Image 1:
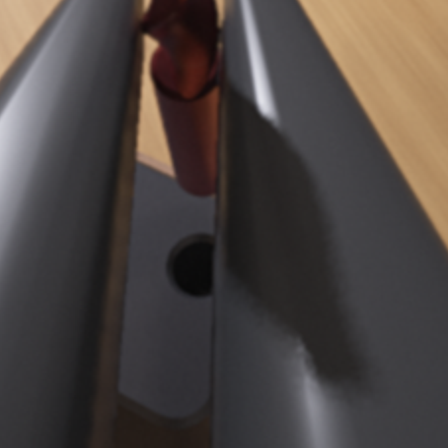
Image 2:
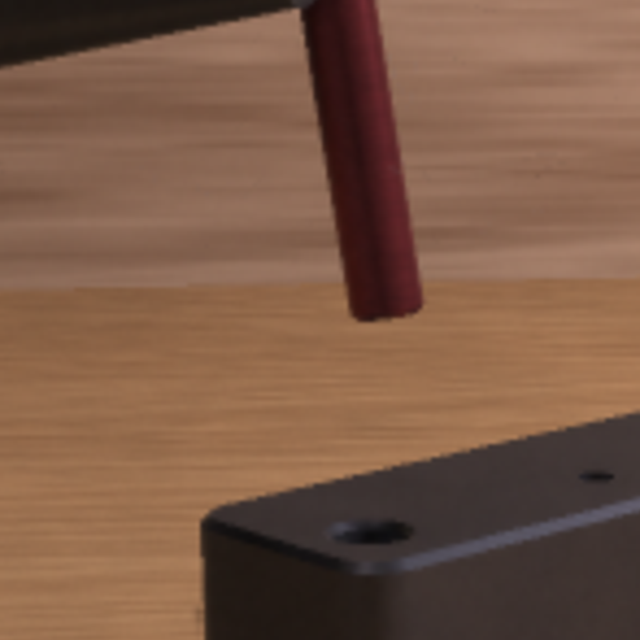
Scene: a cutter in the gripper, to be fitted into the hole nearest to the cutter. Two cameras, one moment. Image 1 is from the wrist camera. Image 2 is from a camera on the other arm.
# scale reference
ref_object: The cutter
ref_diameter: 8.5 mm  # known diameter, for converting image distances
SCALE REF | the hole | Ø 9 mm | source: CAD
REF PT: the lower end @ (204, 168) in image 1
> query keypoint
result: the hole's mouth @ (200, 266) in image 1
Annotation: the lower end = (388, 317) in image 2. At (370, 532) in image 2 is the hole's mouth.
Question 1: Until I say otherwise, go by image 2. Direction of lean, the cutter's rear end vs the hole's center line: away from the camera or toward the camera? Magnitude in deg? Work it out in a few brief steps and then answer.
If it were straight, the cutter would be seen about 79° from end-on
It's seen about 87° from end-on
Its rear end leans 87 - 79 = 8° away from the camera, so its lower end points toward the camera
Answer: away, 8°

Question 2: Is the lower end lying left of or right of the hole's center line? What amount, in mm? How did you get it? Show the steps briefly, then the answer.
Lower end at (388, 317), hole at (370, 532)
Gap along the axis ≈ 25.1 mm
Pushed straight in, it lands at (392, 534)
Its miss has a component of 22.3 px right
Scale that way ≈ 8.6 px/mm
Offset = 22.3 / 8.6 = 2.6 mm
Answer: right, 2.6 mm

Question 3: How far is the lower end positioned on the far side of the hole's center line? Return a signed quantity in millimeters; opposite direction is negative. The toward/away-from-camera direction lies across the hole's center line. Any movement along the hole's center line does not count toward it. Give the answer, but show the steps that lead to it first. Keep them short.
Image 2: lower end at (388, 317), hole at (370, 532)
Image 1: lower end at (204, 168), hole at (200, 266)
Let g be the gap along the axis, d the offset away from image 2's camera, and s the offset to the right in image 2
s ≈ 2.6 mm
In image 2 it looks 23.9 mm out along the axis: 0.96 g + 0.27 d = 23.9
In image 1 it looks 0.1 mm across the axis (right is positive): -0.92 d - 0.39 s = 0.1
Solving: g = 25.2 mm, d = -1.2 mm
Answer: -1.2
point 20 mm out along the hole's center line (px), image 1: (202, 205)
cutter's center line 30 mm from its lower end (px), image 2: (343, 40)
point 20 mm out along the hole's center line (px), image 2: (366, 360)
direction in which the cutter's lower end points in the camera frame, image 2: [0.15, 0.95, 0.28]
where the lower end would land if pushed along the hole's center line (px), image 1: (201, 248)
